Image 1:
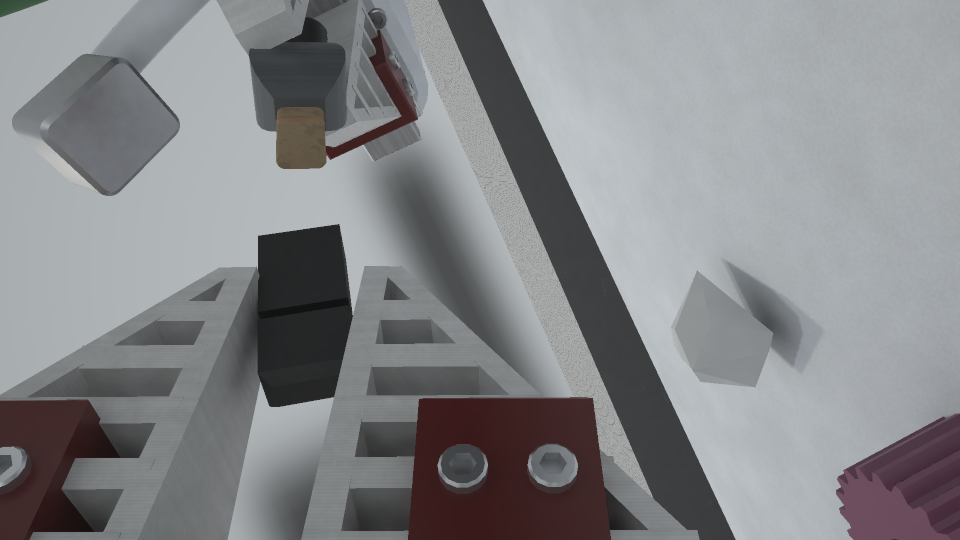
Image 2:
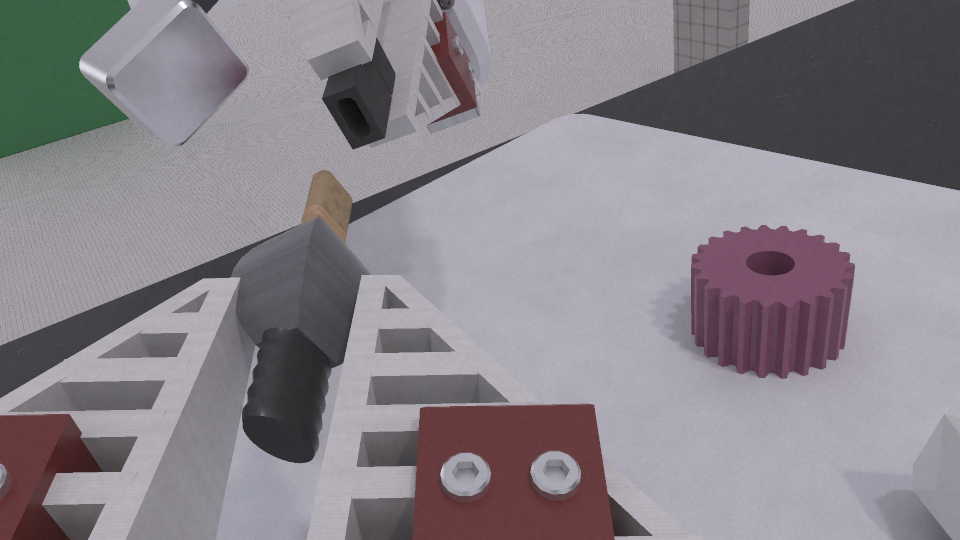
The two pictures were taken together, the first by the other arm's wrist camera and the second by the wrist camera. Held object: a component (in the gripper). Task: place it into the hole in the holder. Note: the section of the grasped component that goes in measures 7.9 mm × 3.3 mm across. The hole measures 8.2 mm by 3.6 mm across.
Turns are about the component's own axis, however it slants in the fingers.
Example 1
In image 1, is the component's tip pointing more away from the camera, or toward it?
toward

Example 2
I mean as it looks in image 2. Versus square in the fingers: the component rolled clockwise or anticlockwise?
anticlockwise

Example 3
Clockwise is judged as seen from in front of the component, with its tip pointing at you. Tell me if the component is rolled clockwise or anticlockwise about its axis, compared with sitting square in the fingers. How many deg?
28° clockwise

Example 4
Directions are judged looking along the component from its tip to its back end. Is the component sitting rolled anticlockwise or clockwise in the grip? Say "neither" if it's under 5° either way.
clockwise
